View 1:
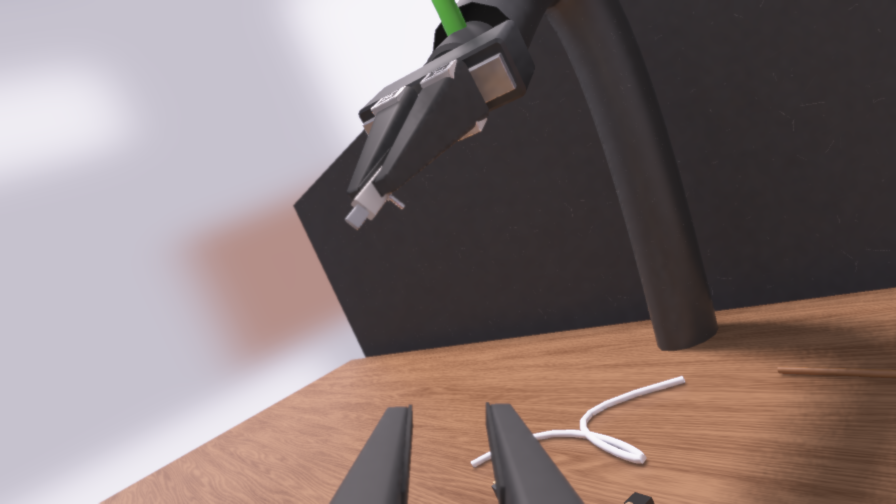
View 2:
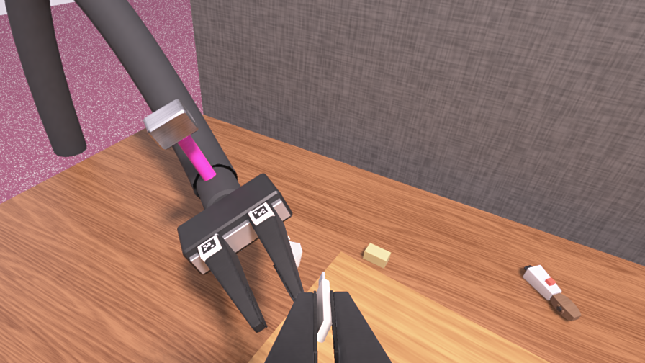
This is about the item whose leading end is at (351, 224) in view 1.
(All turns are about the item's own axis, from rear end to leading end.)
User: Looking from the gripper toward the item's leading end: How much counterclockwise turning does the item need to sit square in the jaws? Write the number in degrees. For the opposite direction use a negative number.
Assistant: 23
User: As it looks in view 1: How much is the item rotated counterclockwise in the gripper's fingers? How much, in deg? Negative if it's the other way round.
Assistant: 23
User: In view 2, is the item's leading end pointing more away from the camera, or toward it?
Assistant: away
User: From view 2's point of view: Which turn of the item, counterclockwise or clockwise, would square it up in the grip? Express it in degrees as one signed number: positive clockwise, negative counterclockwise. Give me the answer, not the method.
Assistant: -23
